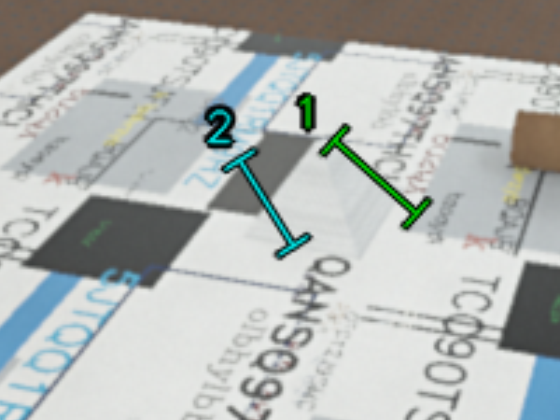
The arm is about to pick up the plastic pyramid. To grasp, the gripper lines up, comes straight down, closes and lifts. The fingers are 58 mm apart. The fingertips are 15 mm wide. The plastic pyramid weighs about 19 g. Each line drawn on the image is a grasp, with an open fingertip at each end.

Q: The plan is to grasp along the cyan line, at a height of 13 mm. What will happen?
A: It slips out of the fingers as they lift.
